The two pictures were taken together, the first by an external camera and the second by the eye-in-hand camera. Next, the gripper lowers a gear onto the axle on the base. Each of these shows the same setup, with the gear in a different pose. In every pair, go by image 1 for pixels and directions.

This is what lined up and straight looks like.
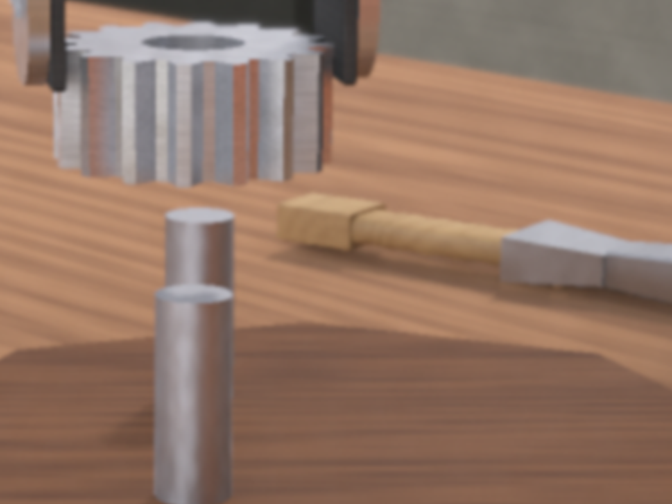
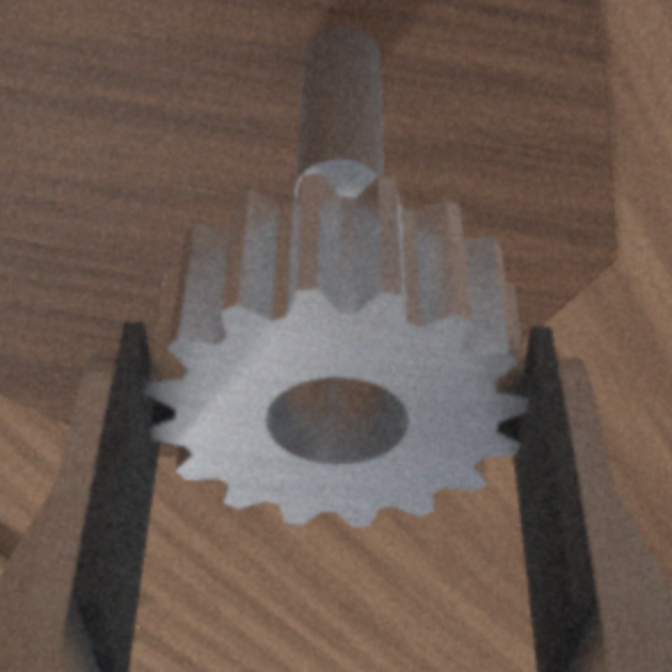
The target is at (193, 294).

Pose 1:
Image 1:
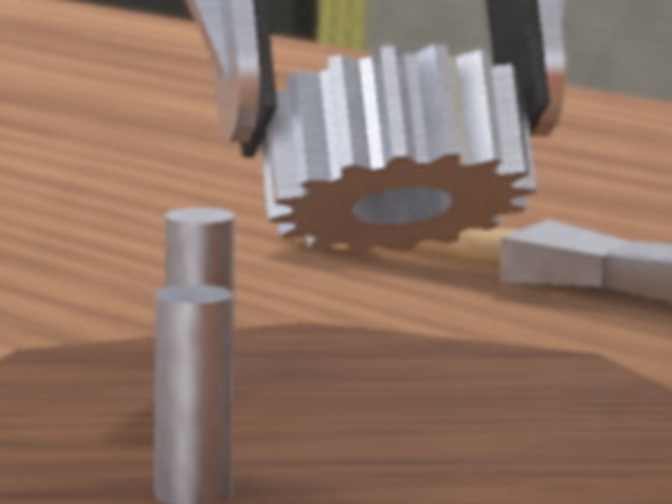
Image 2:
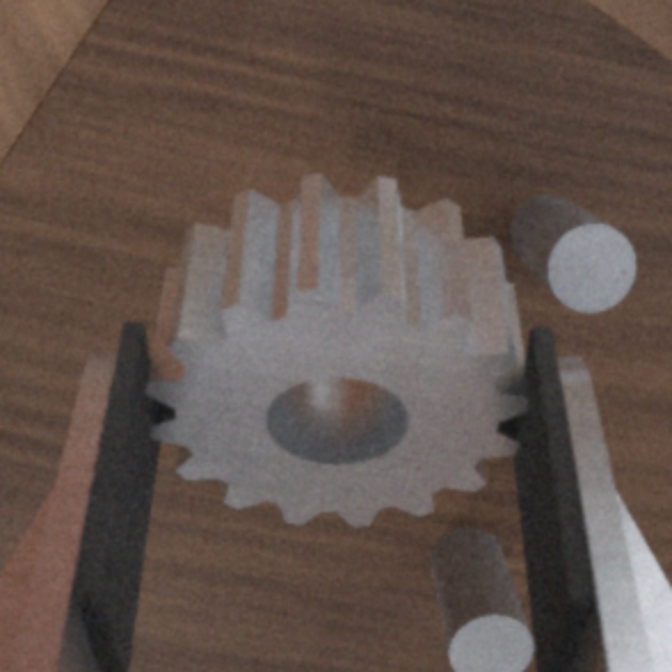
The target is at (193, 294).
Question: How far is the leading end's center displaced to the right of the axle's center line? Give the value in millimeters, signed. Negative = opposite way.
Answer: +26.2
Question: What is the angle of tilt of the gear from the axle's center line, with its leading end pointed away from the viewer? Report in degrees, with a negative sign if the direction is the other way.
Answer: -33
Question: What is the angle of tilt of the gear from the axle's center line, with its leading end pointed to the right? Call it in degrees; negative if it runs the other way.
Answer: +6
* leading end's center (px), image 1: (402, 205)
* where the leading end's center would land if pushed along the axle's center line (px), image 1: (400, 282)

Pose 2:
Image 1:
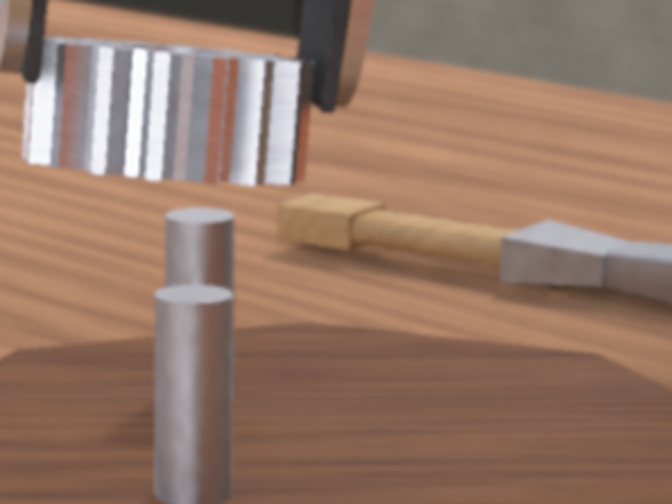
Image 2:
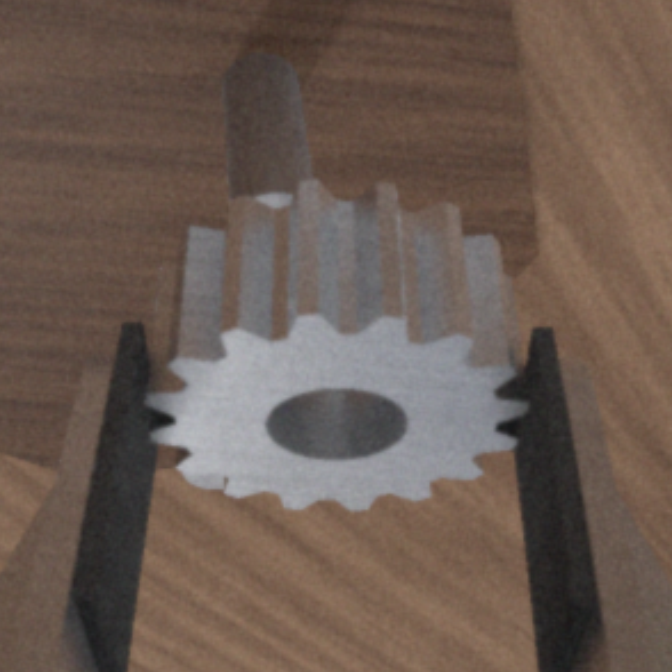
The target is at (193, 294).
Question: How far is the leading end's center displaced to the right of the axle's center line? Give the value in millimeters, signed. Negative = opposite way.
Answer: -3.6
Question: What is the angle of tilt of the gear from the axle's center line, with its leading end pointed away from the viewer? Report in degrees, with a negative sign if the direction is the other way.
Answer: -7
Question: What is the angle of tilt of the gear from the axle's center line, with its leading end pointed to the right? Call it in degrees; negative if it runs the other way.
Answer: -4
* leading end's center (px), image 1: (164, 169)
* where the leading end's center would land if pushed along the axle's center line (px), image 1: (164, 306)
